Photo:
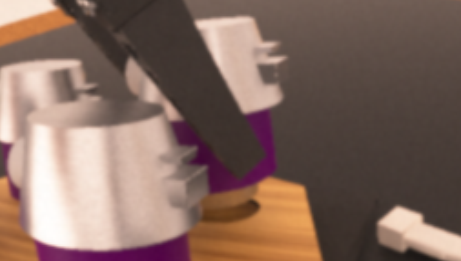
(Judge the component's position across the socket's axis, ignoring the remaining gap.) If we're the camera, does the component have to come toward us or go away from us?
away from us
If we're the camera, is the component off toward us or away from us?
toward us
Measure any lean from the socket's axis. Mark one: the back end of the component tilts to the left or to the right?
left
